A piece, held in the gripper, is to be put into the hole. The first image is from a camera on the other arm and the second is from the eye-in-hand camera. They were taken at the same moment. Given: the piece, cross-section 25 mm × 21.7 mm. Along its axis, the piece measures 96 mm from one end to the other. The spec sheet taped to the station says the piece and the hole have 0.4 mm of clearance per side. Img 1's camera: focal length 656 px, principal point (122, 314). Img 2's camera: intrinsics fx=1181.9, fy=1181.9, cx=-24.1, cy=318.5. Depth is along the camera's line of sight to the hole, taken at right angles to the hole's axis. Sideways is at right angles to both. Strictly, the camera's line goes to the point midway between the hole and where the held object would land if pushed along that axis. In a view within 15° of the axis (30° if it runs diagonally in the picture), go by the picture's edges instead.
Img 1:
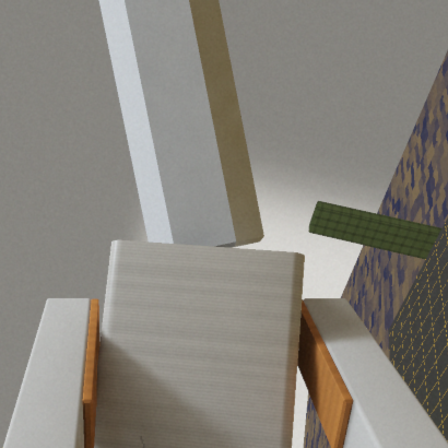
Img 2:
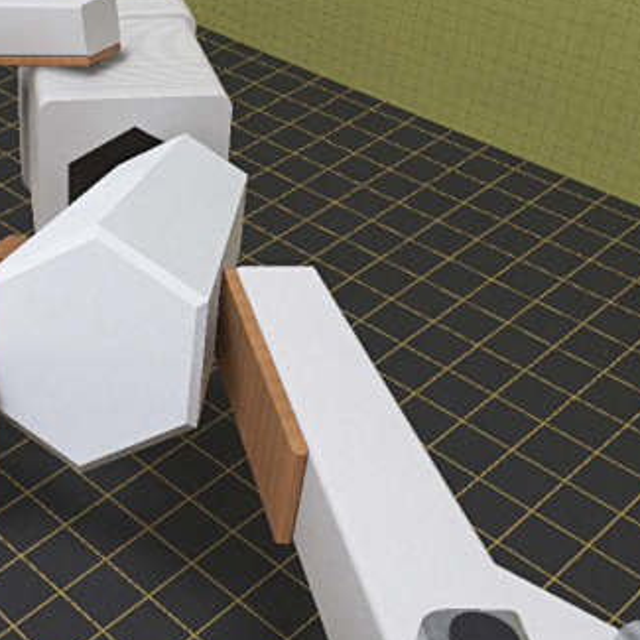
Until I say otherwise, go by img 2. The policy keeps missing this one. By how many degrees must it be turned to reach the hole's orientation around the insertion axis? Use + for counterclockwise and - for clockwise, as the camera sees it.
2.2°

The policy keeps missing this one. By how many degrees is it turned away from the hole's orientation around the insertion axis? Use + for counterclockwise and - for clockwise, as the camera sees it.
-2.2°

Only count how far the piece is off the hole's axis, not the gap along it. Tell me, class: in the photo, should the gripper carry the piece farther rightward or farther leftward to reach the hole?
It should carry it farther leftward.

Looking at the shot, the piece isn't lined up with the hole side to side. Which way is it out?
Right

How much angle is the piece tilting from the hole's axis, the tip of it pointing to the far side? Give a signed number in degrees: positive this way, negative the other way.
20.1

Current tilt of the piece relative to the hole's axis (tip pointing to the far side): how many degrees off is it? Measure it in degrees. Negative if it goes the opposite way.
20.1

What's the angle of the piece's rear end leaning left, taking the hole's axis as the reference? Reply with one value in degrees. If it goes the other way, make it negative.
8.5

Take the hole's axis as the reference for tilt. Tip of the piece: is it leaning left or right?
Right.

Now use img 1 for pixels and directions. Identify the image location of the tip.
(208, 252)

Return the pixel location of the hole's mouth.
(206, 266)

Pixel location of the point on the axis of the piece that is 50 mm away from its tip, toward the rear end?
(162, 25)

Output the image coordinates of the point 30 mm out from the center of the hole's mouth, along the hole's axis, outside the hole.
(219, 131)

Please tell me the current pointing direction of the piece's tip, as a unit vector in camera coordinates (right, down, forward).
[0.20, 0.98, 0.06]

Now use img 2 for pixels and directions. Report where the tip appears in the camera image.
(179, 205)

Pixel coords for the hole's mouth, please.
(132, 196)

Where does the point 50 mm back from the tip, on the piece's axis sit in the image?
(144, 262)

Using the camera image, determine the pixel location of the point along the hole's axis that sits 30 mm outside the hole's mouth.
(155, 277)

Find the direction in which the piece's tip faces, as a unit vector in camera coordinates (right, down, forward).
[0.25, -0.24, 0.94]

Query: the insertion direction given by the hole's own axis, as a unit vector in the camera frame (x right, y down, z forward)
[0.00, -0.50, 0.86]

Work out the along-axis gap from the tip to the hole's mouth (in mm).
5 mm

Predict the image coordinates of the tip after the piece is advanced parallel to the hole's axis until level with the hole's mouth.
(175, 193)

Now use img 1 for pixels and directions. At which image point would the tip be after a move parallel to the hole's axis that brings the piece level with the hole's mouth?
(206, 275)
